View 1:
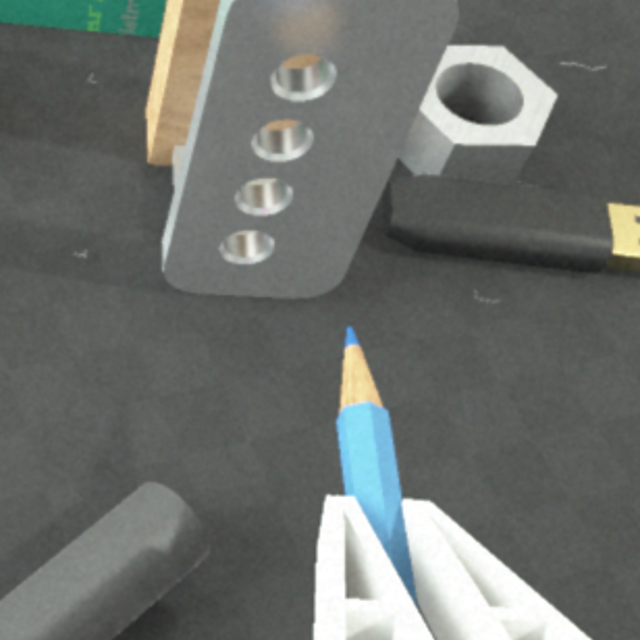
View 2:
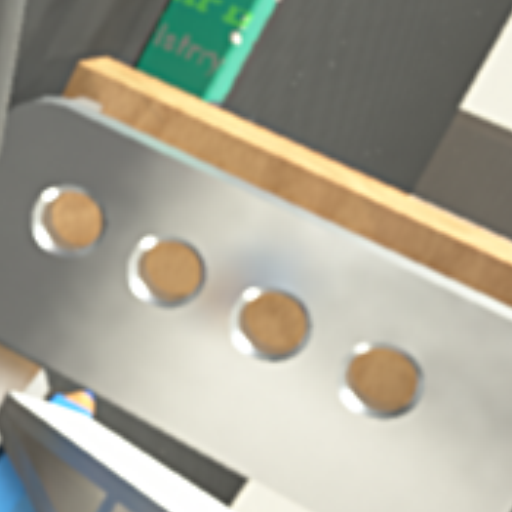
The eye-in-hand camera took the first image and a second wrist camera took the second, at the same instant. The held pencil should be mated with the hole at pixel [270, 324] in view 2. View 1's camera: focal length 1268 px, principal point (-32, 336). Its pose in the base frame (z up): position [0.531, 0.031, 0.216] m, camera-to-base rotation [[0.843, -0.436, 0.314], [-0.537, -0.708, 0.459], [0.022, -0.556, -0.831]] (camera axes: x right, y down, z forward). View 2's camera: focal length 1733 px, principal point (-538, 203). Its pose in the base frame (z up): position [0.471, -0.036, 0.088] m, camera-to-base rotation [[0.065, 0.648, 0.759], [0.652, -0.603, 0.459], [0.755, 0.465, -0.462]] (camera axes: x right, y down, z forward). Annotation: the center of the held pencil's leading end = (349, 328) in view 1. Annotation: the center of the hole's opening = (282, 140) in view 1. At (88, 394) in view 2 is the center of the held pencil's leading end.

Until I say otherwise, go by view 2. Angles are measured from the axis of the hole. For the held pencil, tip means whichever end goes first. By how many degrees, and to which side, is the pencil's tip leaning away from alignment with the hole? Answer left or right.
5 degrees, left

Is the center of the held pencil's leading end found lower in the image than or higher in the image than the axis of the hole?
Lower

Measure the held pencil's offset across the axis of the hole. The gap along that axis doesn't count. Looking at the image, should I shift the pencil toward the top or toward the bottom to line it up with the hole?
Shift it toward the top of the image.

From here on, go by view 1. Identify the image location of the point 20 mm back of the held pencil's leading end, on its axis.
(365, 440)

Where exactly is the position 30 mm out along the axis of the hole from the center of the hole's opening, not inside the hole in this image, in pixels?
(300, 300)

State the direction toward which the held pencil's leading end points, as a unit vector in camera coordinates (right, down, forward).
[0.08, -0.78, 0.62]

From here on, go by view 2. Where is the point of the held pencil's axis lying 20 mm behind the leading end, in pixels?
(52, 437)

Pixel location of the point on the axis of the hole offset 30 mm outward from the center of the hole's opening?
(217, 373)

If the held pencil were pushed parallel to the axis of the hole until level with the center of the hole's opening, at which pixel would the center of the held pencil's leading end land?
(146, 350)

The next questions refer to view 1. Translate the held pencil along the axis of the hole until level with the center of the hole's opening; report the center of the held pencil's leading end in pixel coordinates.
(330, 191)
